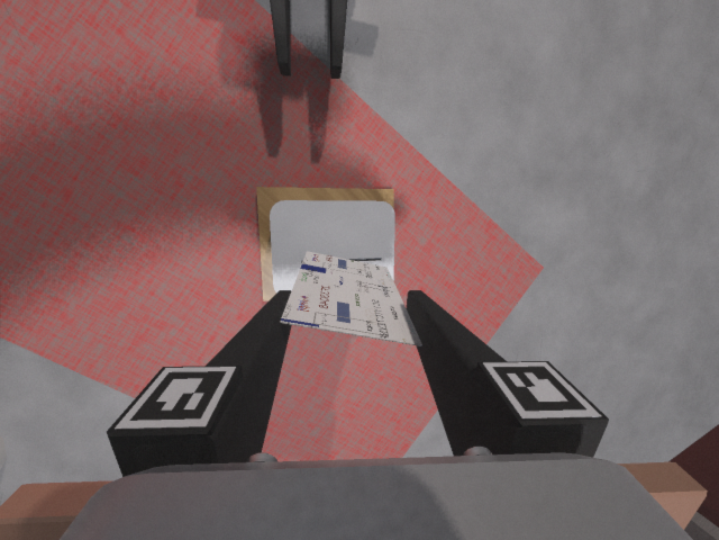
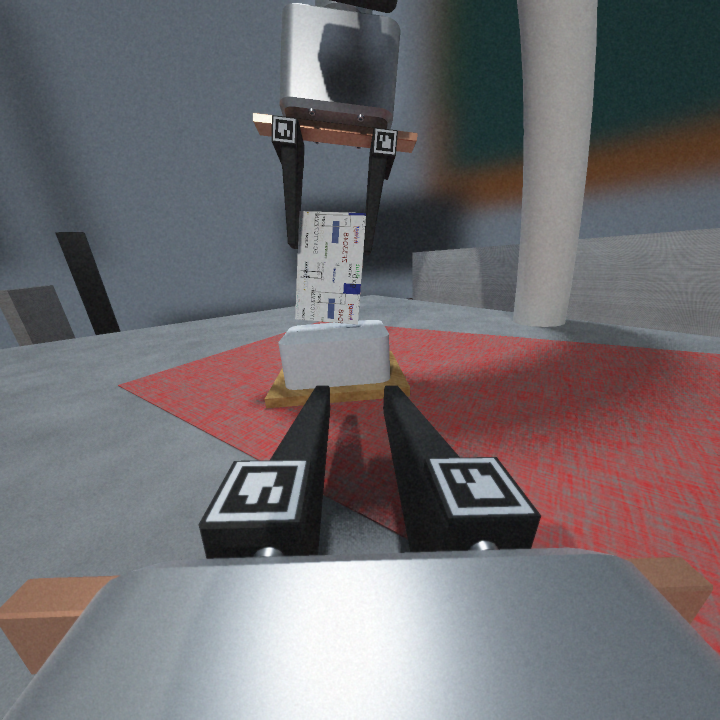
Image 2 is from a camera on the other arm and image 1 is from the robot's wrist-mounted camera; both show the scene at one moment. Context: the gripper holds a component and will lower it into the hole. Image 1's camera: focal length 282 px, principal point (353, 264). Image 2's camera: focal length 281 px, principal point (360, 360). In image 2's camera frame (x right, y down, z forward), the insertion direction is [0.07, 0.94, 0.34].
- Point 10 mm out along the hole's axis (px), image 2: (328, 317)
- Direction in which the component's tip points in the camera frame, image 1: [-0.05, -0.34, 0.94]
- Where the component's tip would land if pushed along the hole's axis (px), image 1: (345, 258)

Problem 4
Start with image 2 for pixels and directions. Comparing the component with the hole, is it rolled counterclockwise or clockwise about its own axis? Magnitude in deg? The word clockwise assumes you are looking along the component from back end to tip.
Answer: Clockwise, 12°

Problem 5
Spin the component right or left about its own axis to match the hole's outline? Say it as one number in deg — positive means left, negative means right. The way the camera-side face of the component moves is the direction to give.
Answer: -12

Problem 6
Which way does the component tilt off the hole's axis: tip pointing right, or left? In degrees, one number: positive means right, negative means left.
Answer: -9

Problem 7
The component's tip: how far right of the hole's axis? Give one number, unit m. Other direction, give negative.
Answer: -0.0024
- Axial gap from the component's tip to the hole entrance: 0.0065 m
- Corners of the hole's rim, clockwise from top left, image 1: (303, 261), (379, 258), (379, 260), (303, 263)
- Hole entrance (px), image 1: (342, 261)
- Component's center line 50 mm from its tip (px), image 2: (329, 259)
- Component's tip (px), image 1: (347, 259)
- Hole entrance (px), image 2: (329, 328)
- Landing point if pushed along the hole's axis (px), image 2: (326, 329)

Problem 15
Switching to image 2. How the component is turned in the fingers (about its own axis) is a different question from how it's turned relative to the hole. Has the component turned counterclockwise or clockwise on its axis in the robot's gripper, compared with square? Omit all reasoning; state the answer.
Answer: Clockwise
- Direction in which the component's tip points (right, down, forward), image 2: [-0.08, 0.98, 0.16]
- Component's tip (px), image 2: (326, 322)

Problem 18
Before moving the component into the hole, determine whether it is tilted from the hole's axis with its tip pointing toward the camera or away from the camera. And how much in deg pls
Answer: Toward, 9°

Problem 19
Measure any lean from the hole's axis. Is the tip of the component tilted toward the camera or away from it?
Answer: toward
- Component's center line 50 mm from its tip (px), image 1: (350, 292)
